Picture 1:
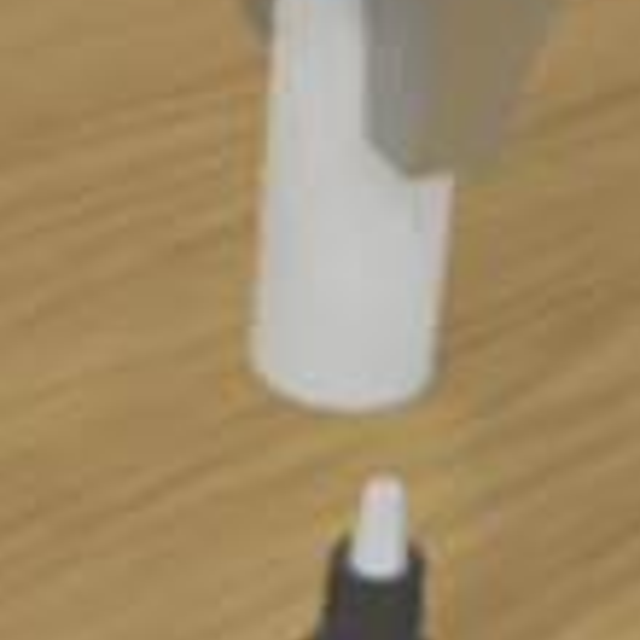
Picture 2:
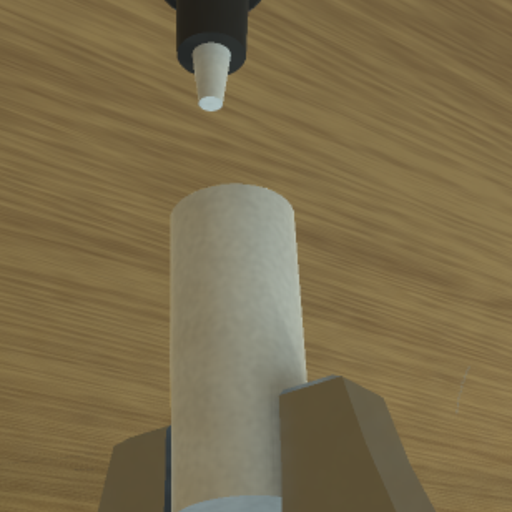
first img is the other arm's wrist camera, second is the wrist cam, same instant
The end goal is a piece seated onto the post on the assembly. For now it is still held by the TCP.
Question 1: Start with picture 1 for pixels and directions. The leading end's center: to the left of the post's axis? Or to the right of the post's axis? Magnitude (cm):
0.39 cm left
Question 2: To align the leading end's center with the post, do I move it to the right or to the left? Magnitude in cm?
0.39 cm right
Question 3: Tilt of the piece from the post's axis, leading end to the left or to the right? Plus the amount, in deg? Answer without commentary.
0°
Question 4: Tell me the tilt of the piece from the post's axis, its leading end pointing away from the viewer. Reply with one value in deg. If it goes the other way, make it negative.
2
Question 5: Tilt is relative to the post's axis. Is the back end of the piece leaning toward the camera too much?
Yes
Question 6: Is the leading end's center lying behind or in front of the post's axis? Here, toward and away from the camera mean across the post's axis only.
in front
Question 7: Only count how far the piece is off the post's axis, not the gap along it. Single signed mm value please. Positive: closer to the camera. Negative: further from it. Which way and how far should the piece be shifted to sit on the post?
-1.7
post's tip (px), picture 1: [384, 488]
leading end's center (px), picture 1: [341, 362]
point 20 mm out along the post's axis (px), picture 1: [408, 251]
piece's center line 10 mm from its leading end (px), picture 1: [353, 241]
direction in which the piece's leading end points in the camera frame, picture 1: [-0.20, 0.81, 0.55]
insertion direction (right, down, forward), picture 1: [-0.19, 0.83, 0.52]
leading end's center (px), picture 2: [232, 216]
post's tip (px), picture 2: [210, 103]
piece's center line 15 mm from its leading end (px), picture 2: [237, 353]
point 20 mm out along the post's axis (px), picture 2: [208, 274]
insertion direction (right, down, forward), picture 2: [-0.01, -0.83, 0.56]
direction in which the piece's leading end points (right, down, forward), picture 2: [-0.05, -0.82, 0.56]
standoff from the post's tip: 1.14 cm
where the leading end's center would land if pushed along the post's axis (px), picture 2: [232, 125]
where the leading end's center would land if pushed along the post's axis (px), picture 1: [330, 496]
